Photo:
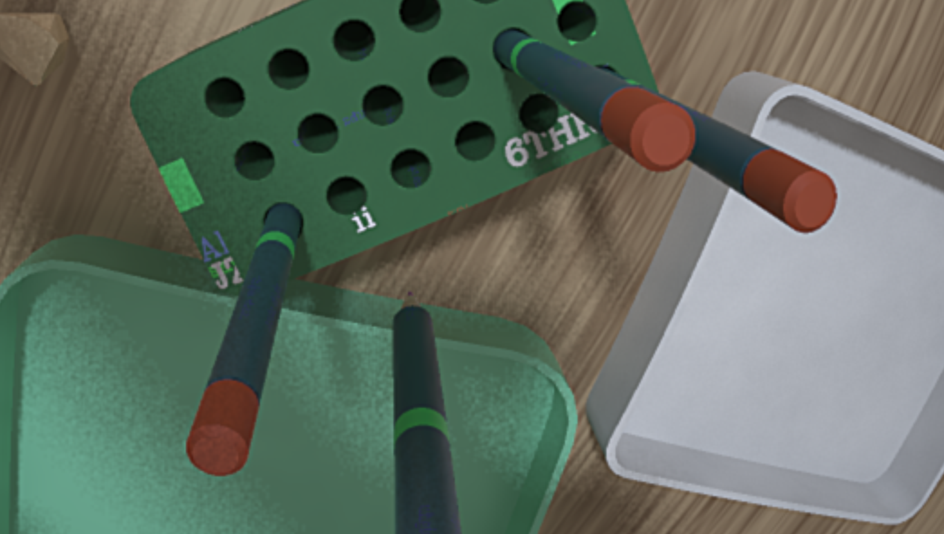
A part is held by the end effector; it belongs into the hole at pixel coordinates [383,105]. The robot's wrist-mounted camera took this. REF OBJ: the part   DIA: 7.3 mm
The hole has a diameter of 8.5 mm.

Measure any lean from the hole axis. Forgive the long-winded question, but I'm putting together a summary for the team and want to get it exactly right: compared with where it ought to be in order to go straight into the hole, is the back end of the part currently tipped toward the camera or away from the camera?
Toward

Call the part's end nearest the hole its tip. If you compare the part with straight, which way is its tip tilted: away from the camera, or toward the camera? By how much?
Away from the camera, 4 degrees

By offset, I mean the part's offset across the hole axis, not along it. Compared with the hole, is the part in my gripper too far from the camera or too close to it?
It's too far from the camera.

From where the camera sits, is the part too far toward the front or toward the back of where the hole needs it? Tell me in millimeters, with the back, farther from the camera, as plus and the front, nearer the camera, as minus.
+36.1 mm
